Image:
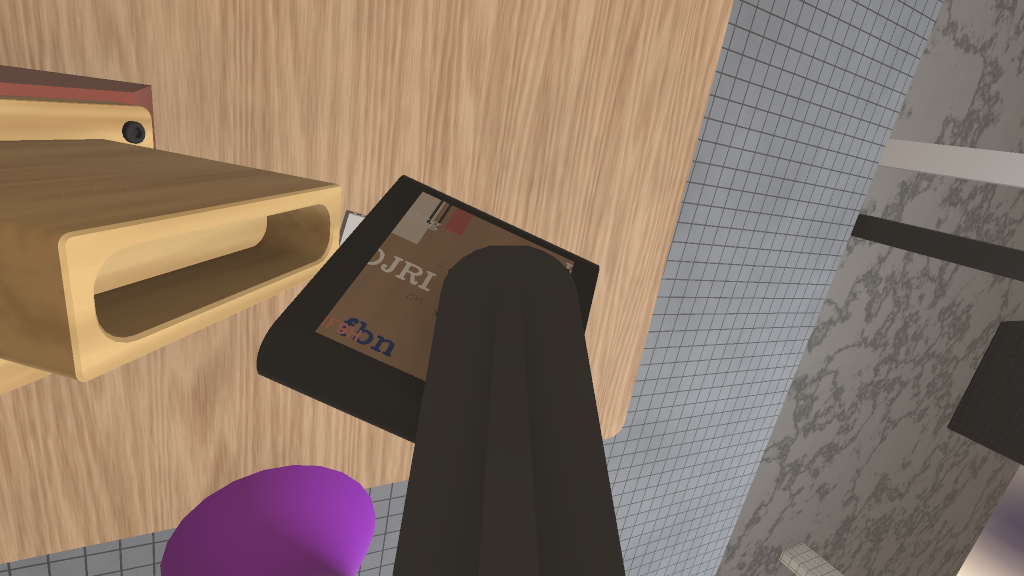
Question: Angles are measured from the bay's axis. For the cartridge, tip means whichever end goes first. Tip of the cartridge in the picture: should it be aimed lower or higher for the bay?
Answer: lower
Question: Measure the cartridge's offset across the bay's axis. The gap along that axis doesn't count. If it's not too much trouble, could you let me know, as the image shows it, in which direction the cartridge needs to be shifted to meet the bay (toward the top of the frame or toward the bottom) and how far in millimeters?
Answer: Toward the bottom of the frame, 3 mm
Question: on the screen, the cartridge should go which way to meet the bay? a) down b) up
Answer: a
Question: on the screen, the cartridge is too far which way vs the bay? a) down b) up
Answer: b
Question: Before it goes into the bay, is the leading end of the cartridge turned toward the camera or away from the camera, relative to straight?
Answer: toward
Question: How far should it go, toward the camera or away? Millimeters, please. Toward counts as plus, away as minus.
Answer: +8 mm
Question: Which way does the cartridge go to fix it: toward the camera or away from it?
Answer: Toward the camera, 8 mm.
